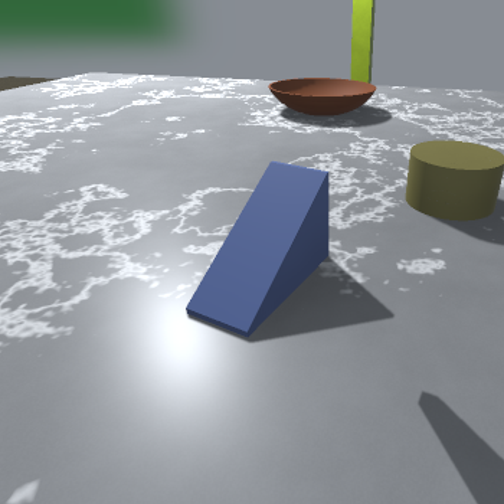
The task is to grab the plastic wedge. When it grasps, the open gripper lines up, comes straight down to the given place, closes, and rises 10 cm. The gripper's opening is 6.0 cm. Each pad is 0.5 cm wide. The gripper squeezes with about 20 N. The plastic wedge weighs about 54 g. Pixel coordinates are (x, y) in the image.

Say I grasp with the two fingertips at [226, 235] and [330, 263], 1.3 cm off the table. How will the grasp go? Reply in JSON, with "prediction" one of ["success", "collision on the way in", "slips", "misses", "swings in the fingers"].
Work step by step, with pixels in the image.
Way in: clear.
The fingers overlap it by 2.2 cm from their tips.
Width at the pads: 3.2 cm
Once gripped, the pads press on it head-on.
Weight: about 54 g
Center of mass: [275, 242], 0.1 cm horizontally from the middle of where it's gripped
The pads can hold that.
Answer: {"prediction": "success"}
